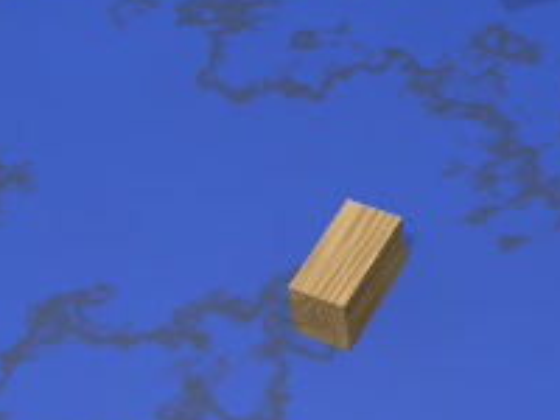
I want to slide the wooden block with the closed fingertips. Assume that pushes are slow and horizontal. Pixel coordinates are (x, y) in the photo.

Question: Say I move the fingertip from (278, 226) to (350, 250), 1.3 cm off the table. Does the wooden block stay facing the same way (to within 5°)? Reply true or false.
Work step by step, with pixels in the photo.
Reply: In the photo, it goes mostly right.
The center of mass is at (348, 274).
The push's line passes above the center of mass.
Pushing right, above the center of mass, turns it clockwise.
Answer: false
